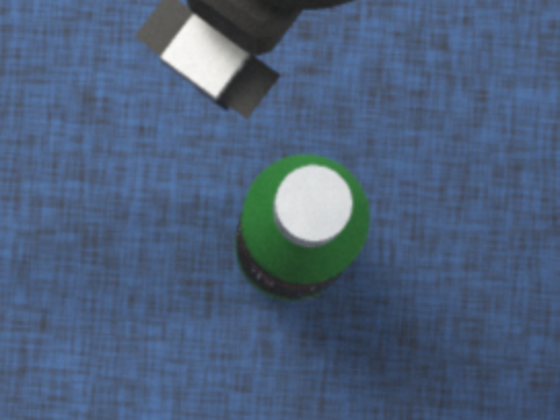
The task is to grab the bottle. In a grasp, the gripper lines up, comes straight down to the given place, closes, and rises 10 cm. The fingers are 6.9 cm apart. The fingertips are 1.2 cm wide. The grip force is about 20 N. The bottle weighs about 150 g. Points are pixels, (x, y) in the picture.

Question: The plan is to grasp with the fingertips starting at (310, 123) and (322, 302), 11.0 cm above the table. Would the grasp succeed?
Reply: Yes.
